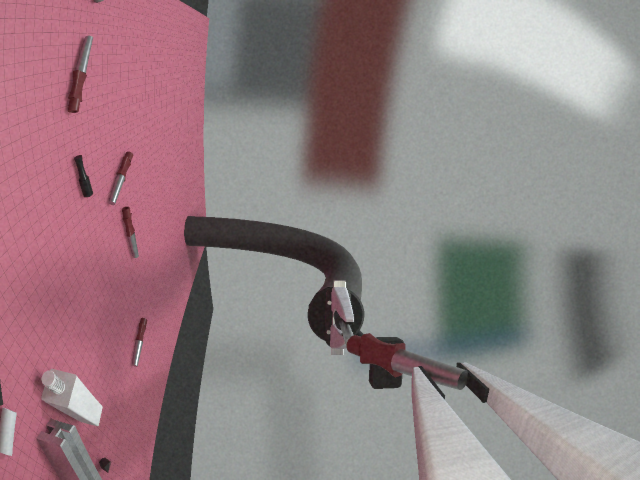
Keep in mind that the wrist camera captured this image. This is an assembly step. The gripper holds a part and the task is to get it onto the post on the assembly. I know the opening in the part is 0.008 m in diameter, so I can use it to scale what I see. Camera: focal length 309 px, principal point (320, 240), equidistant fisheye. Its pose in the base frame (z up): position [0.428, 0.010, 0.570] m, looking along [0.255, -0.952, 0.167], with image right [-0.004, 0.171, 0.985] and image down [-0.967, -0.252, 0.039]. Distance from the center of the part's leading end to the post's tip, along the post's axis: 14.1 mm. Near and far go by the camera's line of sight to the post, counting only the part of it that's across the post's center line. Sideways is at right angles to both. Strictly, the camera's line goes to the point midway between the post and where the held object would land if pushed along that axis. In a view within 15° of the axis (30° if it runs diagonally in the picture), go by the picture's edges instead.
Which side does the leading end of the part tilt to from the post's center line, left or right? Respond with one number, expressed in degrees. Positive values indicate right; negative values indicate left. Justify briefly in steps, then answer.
Leading end at (353, 344)
50 mm back along its center line: (414, 365)
If it were straight, that would be at (365, 374)
The difference has a component of 50.6 px right
At about 2.06 px/mm, that's 50.6 / 2.06 = 24.6 mm
Its tail end leans asin(24.6 / 50) = 29° that way, so its leading end points left
=> -29

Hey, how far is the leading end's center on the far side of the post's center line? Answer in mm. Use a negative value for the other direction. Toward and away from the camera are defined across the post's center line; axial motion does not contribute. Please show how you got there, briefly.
Leading end at (353, 344), post at (350, 342)
Gap along the axis ≈ 14.1 mm
Pushed straight on, it lands at (351, 338)
Its miss has a component of 4.2 px towards the camera
Scale that way ≈ 1.4 px/mm
Offset = 4.2 / 1.4 = 3.0 mm
=> -3.0

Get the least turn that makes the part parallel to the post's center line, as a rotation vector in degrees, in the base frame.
[-31, -7, 1]

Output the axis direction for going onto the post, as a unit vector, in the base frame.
[0.21, -0.96, 0.16]

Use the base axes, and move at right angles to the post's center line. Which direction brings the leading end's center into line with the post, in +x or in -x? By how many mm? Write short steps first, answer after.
Move right ≈ -1.4 mm, along [0.33, 0.23, 0.91]
Move away from the camera ≈ 3.0 mm, along [-0.92, -0.14, 0.37]
x: -1.4 × 0.33 + 3.0 × -0.92 = -3.2 mm
=> 3.2 mm -x

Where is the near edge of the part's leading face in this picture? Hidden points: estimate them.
(351, 336)

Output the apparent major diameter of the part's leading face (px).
19

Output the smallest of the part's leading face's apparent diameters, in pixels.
14

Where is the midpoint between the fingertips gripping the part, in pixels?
(438, 370)

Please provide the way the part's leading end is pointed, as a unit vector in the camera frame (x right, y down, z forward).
[-0.53, 0.04, 0.85]

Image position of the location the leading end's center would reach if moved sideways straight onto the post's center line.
(353, 349)
